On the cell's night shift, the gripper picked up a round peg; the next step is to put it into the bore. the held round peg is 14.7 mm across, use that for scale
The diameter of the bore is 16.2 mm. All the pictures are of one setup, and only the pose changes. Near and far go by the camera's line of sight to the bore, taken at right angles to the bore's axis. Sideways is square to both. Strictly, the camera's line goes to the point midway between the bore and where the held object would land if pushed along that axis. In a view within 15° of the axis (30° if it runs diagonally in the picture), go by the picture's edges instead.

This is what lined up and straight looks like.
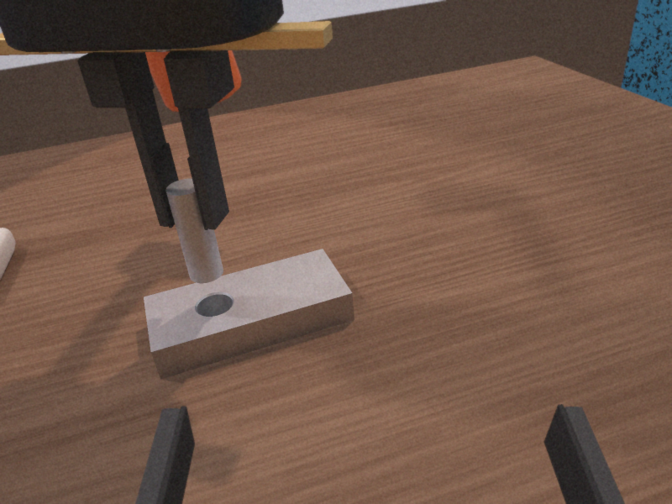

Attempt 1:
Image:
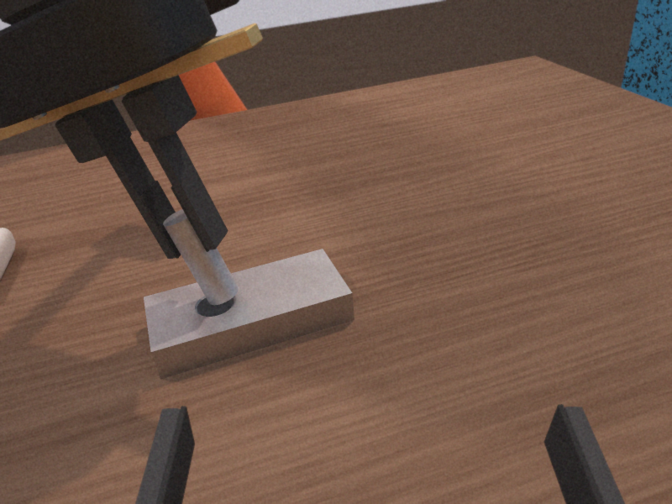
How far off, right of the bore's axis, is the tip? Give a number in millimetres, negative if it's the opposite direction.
5.0

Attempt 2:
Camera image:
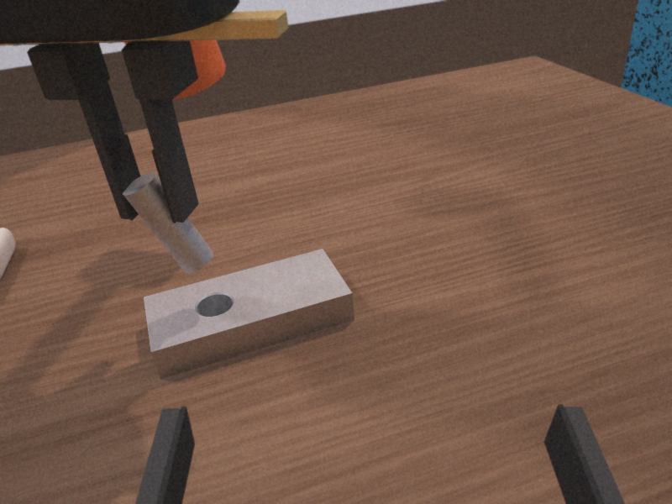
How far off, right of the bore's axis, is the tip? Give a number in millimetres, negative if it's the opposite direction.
-2.0

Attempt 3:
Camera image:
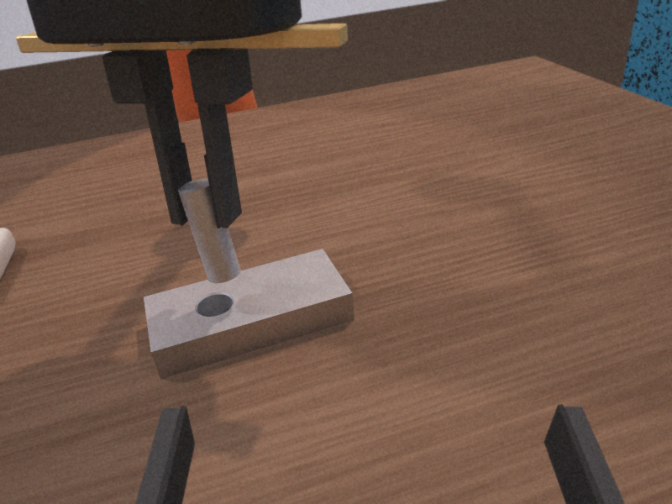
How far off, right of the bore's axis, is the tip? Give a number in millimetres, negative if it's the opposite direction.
7.3

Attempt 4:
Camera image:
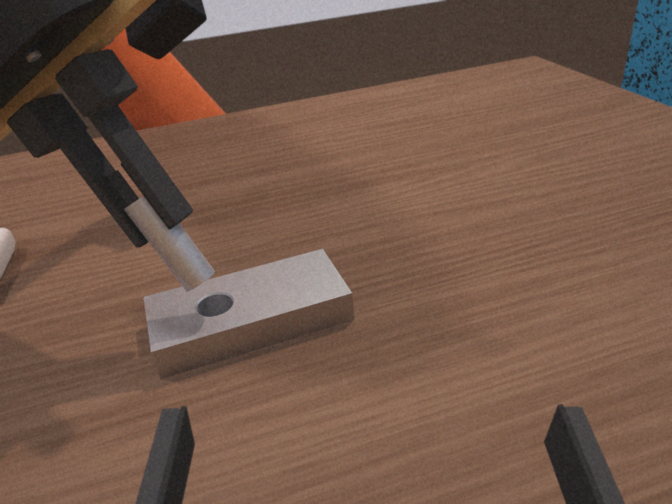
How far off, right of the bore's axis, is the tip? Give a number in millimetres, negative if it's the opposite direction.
-3.3

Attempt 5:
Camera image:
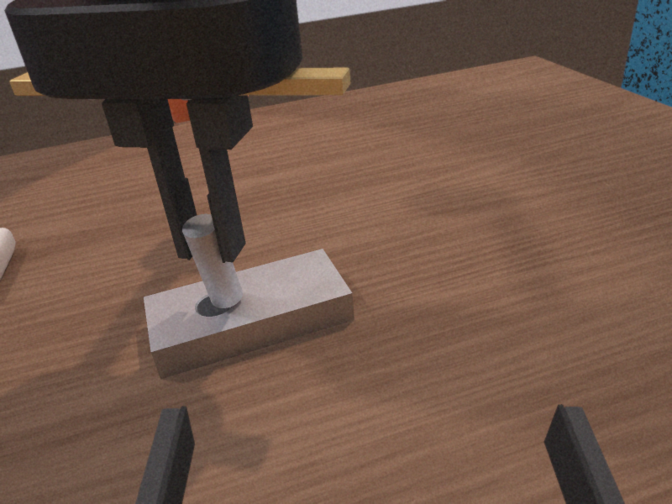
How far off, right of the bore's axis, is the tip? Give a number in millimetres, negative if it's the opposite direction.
6.2

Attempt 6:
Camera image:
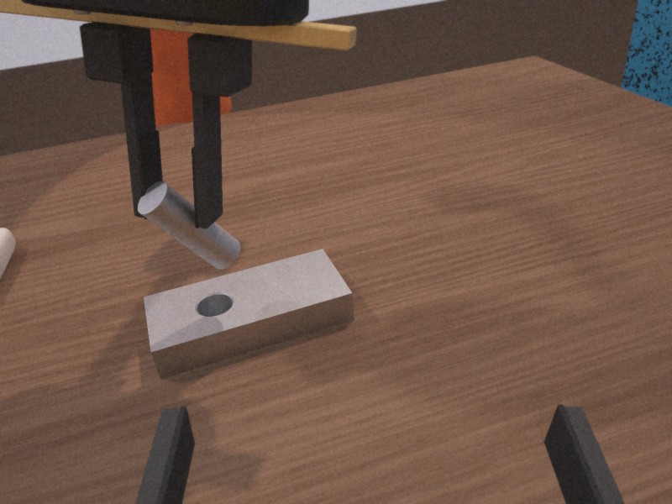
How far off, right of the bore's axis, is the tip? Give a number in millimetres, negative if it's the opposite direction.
10.1

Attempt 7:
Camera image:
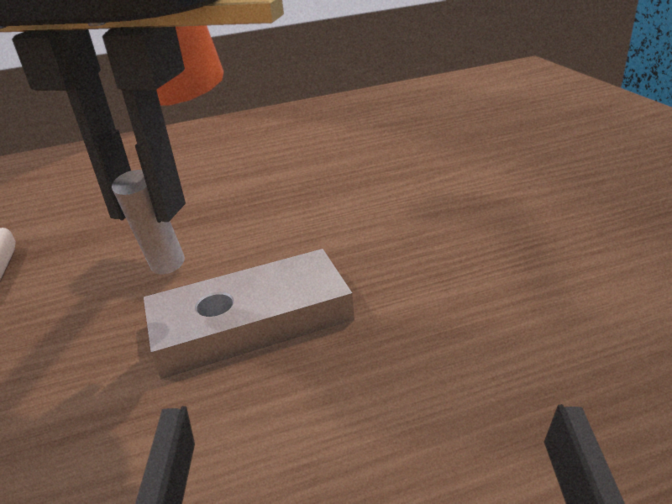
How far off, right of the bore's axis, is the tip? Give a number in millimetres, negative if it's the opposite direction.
-14.5
